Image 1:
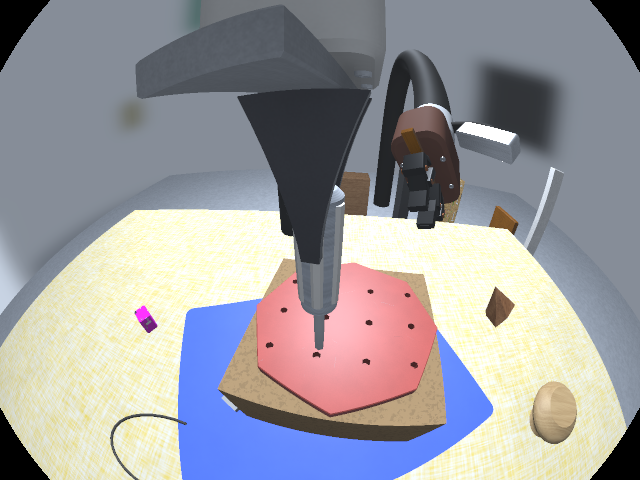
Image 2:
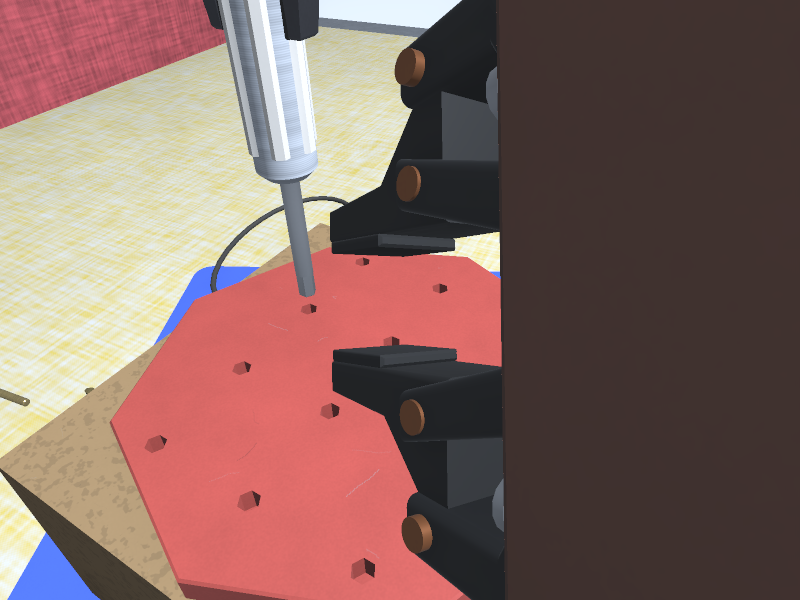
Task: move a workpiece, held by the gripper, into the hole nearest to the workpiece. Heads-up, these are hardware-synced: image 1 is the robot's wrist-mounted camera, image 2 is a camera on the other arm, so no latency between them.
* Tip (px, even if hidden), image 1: (319, 346)
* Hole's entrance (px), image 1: (316, 355)
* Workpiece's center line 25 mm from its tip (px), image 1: (319, 328)
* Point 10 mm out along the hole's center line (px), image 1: (316, 349)
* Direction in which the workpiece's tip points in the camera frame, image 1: [0.00, 0.83, 0.55]
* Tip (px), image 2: (307, 292)
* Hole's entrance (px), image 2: (308, 309)
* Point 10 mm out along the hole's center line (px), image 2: (305, 289)
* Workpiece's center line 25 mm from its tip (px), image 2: (299, 238)
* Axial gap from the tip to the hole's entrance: 10.5 mm
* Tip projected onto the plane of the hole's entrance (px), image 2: (310, 313)
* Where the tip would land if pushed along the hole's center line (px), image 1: (319, 353)
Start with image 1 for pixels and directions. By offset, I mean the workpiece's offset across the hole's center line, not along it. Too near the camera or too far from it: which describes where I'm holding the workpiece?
Too far from it.
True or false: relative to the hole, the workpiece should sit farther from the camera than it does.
False
